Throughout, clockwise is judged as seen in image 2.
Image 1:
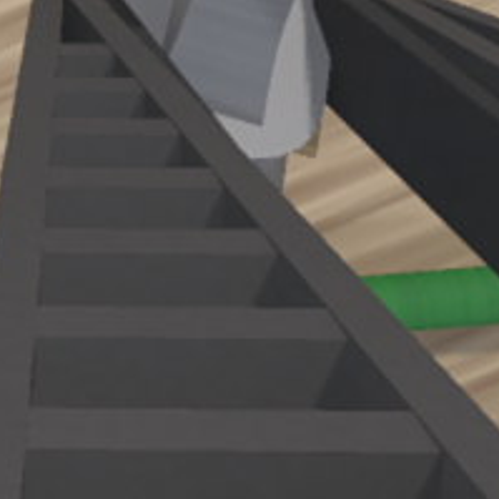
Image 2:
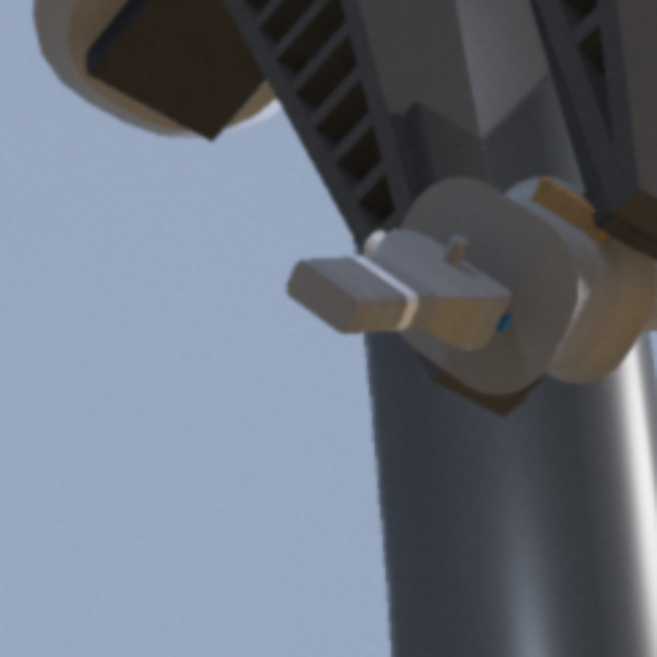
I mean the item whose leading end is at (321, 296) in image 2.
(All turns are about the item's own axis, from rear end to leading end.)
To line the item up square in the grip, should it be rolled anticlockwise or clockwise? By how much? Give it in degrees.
20.6° clockwise
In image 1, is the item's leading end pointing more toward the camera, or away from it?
Away
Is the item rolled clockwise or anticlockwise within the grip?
Anticlockwise
